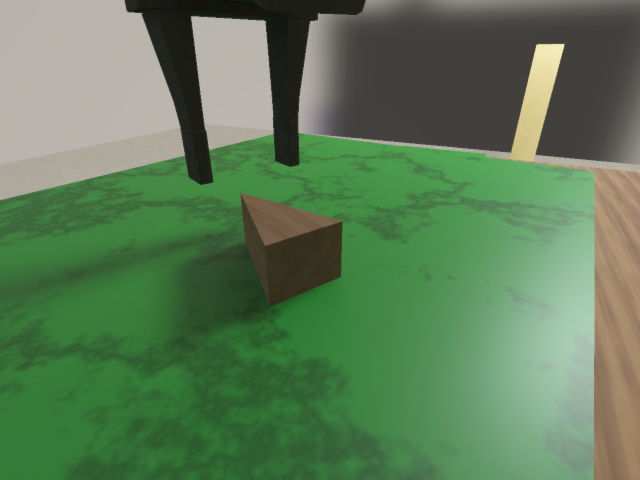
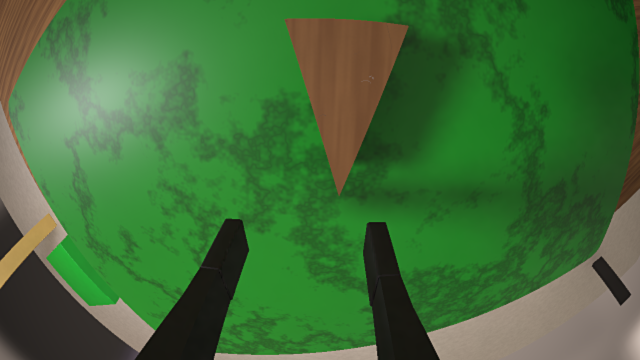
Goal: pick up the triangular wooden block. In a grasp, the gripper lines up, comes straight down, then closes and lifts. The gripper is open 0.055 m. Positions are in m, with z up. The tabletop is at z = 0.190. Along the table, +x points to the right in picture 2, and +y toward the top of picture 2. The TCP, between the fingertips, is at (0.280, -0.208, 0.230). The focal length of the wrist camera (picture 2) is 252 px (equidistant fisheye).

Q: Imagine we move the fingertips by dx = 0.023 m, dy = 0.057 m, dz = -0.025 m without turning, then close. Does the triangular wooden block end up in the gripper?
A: Yes

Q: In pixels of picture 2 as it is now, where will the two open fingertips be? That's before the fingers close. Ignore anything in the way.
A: (296, 99) and (416, 103)

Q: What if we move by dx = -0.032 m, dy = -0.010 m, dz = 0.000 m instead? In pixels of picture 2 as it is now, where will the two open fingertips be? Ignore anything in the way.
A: (193, 245) and (295, 252)

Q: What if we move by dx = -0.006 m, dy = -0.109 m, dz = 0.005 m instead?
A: (266, 343) and (338, 347)

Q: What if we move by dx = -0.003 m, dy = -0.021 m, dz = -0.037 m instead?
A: (262, 222) and (349, 224)
